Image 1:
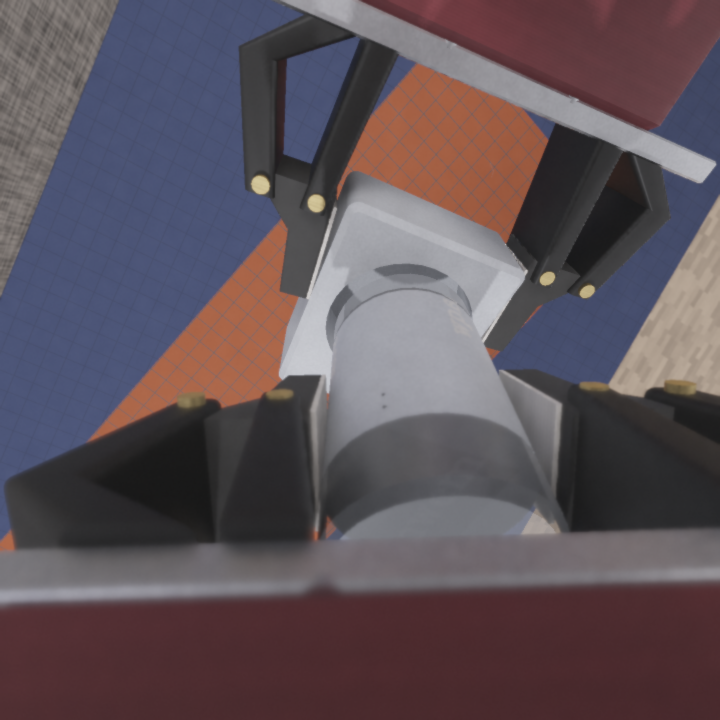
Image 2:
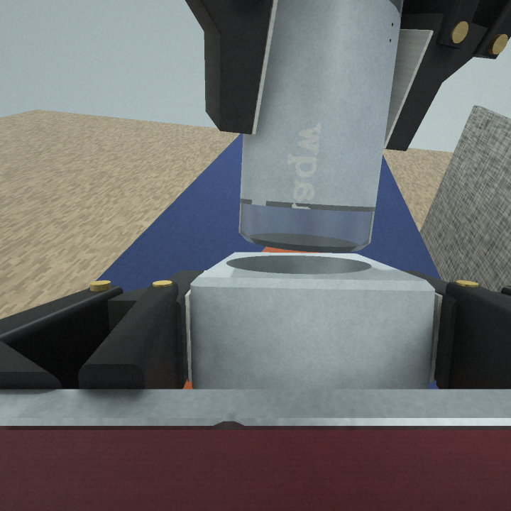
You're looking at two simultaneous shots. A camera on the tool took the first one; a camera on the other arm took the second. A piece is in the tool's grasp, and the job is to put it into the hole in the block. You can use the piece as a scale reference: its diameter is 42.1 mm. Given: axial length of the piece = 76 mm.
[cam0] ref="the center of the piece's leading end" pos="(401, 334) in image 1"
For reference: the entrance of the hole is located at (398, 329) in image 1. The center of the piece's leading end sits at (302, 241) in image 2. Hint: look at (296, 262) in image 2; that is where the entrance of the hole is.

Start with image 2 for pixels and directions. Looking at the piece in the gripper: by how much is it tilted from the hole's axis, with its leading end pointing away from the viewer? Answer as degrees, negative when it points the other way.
+5

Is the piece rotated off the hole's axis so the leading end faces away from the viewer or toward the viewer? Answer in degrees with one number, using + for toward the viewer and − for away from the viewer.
-5

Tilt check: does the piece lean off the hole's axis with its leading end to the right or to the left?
Left

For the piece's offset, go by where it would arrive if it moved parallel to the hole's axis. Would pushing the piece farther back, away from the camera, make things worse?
No

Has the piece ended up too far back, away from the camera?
No
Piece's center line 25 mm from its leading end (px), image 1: (410, 383)
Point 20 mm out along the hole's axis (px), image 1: (405, 370)
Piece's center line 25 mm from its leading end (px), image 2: (309, 162)
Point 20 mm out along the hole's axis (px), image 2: (297, 203)
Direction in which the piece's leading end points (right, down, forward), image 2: [-0.06, 0.98, 0.20]
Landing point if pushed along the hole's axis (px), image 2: (301, 263)
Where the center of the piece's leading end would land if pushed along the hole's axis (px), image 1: (399, 320)
